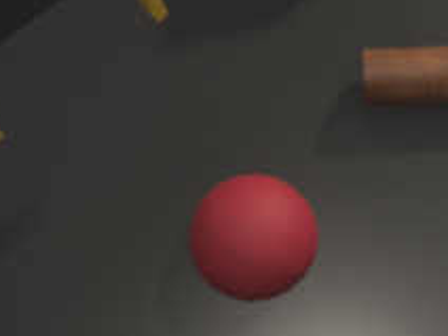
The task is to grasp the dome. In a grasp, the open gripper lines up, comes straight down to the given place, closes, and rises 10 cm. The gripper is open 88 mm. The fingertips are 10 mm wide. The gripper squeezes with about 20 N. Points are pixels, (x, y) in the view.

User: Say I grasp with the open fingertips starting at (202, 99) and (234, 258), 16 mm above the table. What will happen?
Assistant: A finger hits the dome on the way in.
